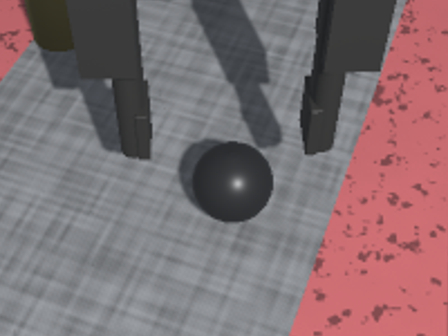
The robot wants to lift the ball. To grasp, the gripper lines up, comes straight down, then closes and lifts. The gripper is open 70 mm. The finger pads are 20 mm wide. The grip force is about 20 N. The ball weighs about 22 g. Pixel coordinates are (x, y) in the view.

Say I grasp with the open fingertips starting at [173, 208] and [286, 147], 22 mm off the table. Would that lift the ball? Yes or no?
Yes
